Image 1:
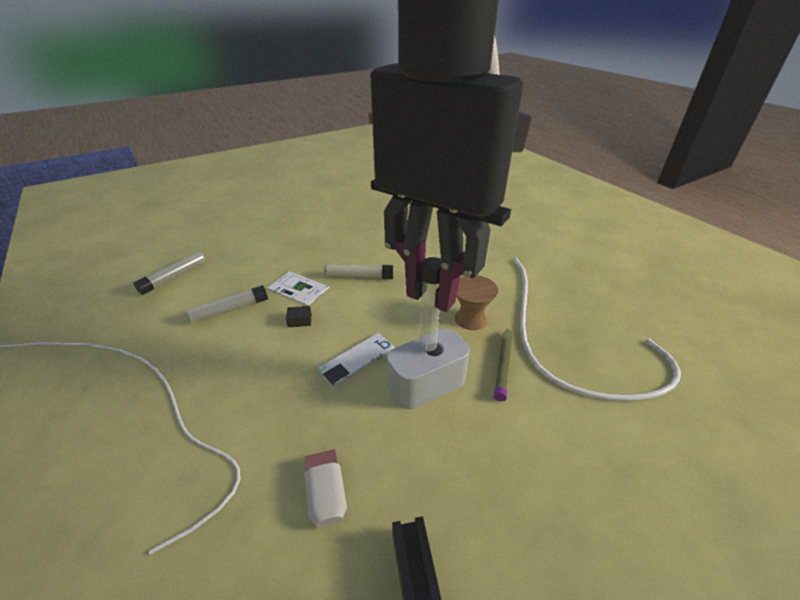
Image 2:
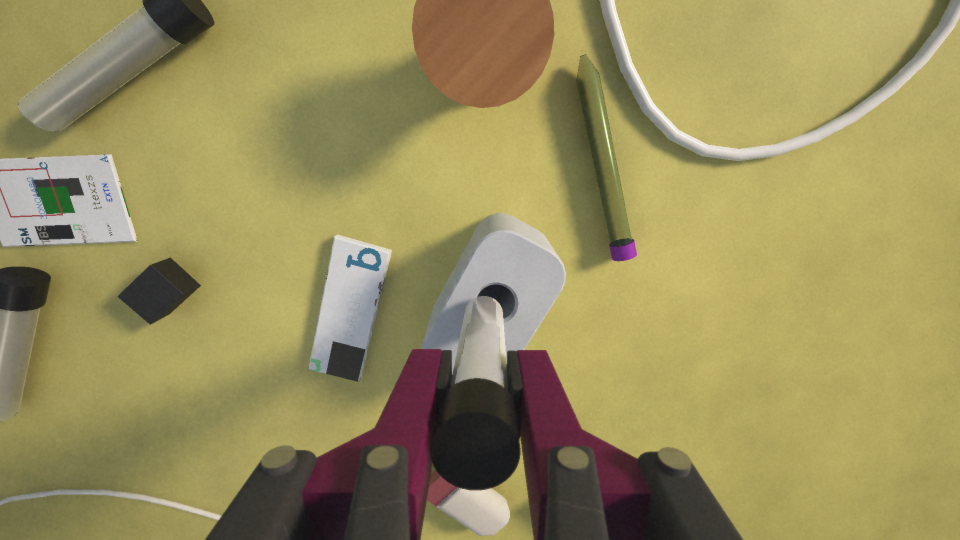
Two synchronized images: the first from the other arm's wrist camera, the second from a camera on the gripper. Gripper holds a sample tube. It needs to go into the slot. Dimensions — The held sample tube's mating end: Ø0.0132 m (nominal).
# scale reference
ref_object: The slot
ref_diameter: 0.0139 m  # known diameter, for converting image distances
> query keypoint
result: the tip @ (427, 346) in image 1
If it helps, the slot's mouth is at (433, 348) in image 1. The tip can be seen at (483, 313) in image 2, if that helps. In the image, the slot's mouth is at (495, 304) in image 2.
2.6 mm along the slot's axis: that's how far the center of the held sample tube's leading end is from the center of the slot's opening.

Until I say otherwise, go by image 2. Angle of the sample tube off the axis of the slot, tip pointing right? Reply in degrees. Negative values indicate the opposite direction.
+1
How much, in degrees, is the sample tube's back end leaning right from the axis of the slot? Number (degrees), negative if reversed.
-1
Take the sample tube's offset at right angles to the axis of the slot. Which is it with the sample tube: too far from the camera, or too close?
Too far from the camera, 2.2 mm.
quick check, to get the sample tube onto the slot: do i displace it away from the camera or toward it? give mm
toward the camera, 2.2 mm
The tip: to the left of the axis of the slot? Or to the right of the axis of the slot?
left
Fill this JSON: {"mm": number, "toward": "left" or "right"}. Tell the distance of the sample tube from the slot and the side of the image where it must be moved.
{"mm": 4.3, "toward": "right"}
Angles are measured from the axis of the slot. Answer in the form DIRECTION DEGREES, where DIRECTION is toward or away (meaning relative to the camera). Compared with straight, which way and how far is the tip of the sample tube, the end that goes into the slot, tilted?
away 4
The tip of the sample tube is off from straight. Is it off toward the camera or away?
away
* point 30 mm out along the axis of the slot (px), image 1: (435, 319)
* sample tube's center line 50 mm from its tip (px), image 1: (431, 291)
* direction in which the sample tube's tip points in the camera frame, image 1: [-0.01, 0.82, 0.57]
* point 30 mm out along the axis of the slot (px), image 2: (499, 343)
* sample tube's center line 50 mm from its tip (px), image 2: (479, 385)
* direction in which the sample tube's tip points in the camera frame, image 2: [0.01, -0.23, 0.97]
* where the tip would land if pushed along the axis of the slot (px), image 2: (483, 310)
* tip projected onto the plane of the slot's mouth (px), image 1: (427, 348)
